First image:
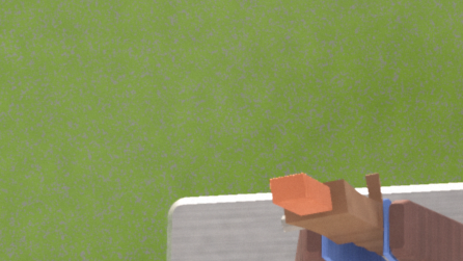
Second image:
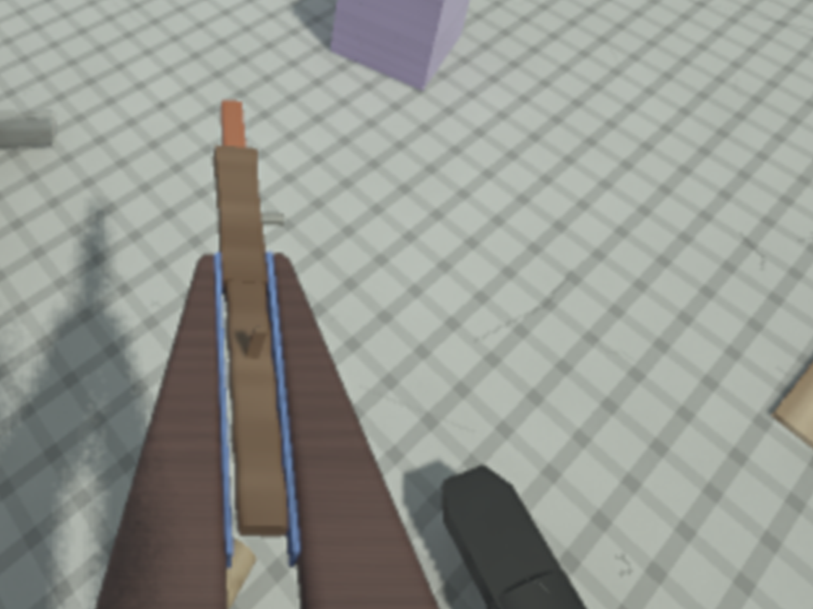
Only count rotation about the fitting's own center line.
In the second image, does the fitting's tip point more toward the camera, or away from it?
away

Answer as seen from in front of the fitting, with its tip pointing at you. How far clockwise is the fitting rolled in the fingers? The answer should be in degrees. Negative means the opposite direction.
-7

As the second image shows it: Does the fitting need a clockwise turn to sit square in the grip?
no

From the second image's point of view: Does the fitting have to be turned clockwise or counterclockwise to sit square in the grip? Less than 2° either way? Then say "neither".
counterclockwise

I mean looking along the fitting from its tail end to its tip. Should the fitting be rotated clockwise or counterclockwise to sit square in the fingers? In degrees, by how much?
counterclockwise, 7°
